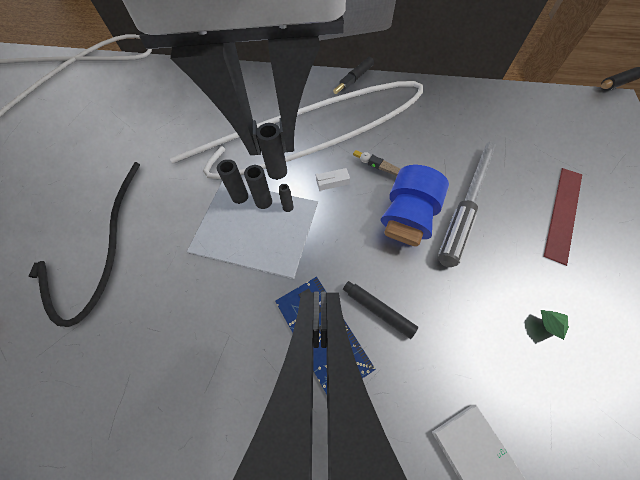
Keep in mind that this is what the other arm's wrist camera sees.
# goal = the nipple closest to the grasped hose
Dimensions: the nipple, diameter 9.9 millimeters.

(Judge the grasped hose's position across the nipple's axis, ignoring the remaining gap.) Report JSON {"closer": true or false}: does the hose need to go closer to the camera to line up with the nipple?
{"closer": true}
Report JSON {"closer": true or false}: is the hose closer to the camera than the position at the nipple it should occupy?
{"closer": false}
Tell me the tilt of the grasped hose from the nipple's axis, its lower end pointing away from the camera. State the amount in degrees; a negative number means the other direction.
0
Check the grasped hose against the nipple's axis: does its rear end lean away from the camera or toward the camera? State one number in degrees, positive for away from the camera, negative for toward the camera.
0
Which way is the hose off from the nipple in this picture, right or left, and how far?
Left, 2 mm
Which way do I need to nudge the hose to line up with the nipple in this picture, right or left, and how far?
Right, 2 mm
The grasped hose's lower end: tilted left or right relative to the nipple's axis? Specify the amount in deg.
0 degrees
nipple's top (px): x=283, y=187
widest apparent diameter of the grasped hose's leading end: 20 px
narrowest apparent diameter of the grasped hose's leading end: 16 px
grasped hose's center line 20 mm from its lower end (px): x=273, y=153
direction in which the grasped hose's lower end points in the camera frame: [0.02, 0.44, 0.90]
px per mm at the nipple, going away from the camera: 1.1
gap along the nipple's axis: 1.1 cm
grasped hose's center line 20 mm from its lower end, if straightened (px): x=273, y=153
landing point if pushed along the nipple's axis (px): x=279, y=181
